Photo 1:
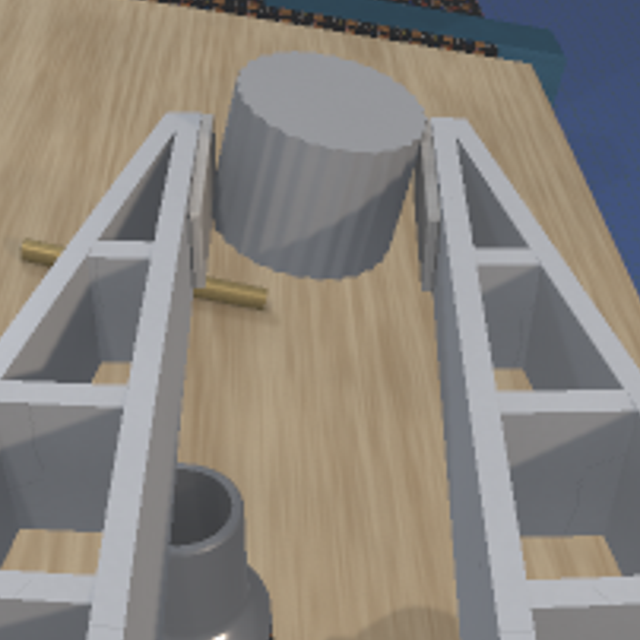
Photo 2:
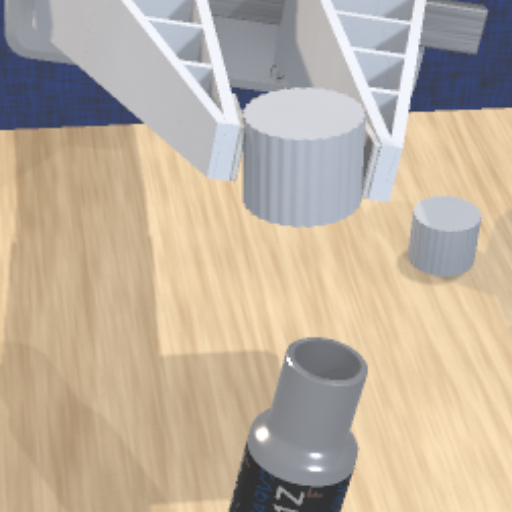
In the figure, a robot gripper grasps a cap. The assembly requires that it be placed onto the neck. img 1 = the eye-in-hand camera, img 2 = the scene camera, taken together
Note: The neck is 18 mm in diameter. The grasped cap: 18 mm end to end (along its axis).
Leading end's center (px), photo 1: (300, 222)
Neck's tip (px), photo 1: (178, 506)
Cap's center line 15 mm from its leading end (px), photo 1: (327, 118)
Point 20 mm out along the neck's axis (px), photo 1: (168, 396)
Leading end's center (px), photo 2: (301, 198)
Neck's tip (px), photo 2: (327, 360)
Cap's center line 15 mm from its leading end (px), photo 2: (303, 126)
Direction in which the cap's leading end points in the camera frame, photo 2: [0.03, 0.79, 0.61]
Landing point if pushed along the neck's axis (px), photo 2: (256, 374)
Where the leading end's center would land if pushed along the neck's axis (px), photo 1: (299, 467)
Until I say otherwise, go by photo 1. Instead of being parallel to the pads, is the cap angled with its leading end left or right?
Left
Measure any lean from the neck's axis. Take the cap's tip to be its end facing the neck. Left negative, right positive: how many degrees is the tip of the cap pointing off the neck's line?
-12°
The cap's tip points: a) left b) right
a
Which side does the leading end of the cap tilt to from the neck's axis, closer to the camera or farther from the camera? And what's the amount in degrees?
Farther, 2 degrees
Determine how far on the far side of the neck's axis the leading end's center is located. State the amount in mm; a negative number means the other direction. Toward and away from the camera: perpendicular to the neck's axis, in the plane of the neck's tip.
7
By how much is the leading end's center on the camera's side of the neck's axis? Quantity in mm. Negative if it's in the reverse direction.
-7
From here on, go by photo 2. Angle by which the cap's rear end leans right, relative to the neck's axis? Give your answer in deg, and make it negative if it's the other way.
-12
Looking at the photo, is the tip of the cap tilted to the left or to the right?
To the right.
